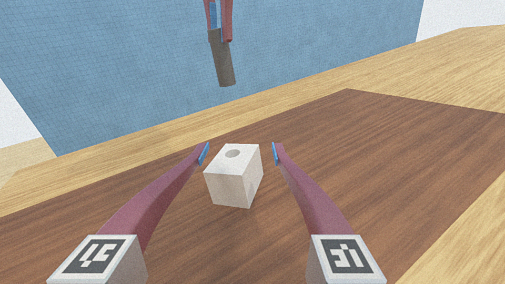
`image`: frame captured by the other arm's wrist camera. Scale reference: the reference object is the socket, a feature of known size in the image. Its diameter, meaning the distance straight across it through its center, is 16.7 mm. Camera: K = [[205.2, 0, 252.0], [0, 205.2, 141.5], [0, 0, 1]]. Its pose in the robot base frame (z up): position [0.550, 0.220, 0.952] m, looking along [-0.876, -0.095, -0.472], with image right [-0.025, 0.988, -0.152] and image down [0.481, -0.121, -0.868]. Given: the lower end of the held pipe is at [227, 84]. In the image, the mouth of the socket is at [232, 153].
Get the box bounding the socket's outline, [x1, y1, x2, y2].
[224, 149, 240, 157]
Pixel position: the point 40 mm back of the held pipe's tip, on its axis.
[218, 37]
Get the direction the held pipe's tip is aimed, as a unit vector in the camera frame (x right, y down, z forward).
[0.15, 0.87, 0.47]
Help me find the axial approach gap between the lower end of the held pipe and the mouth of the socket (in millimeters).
69.0 mm
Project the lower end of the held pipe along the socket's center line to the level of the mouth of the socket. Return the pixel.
[240, 147]
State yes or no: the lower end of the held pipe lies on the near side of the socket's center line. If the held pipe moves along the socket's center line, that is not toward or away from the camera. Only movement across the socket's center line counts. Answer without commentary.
no
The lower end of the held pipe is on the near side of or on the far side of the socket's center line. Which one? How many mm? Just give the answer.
far side, 8.2 mm
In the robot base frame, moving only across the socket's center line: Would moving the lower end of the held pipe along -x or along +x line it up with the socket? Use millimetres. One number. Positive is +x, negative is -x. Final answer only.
10.1
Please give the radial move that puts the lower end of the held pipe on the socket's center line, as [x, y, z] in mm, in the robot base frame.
[10.1, -8.2, 0.0]
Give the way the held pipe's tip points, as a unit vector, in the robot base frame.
[0.00, -0.01, -1.00]
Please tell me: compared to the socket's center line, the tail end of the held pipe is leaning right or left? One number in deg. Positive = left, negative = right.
0
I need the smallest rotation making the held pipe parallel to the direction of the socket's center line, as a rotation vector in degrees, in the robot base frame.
[0, 0, 0]
